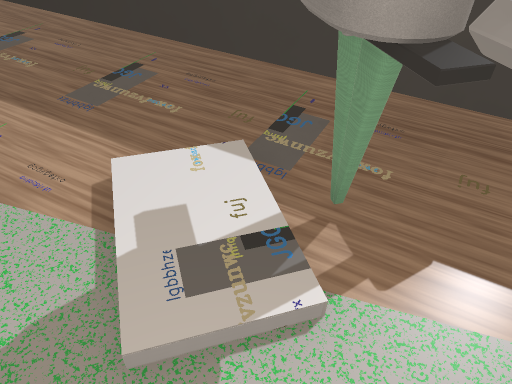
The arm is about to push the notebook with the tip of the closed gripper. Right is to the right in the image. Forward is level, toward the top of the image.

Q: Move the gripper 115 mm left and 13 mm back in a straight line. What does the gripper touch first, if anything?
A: The notebook
